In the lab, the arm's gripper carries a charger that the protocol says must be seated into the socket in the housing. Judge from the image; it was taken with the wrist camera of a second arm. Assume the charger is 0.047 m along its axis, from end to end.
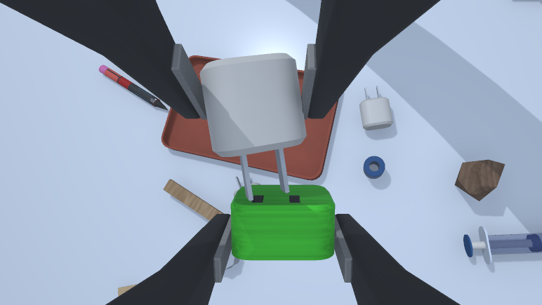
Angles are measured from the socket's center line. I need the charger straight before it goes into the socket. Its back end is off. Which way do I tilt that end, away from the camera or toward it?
Toward the camera.
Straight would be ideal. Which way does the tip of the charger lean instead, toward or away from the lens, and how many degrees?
Toward the lens, 2°
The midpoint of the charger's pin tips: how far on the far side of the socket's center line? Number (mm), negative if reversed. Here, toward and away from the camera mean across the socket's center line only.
0.0
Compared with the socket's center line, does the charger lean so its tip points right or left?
Right
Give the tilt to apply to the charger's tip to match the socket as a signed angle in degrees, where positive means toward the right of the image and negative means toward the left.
-8°
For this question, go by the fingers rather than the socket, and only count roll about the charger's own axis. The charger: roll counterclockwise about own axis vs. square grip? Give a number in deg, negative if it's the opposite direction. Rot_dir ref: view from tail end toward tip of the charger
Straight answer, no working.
15
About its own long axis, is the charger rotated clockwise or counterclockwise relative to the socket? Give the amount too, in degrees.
Counterclockwise, 15°
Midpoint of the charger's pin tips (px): x=267, y=195
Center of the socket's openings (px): x=276, y=198
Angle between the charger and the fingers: 67°
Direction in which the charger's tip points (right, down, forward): [0.15, 0.99, 0.08]
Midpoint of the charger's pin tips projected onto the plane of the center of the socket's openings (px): x=267, y=199
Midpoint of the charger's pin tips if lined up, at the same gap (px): x=276, y=195
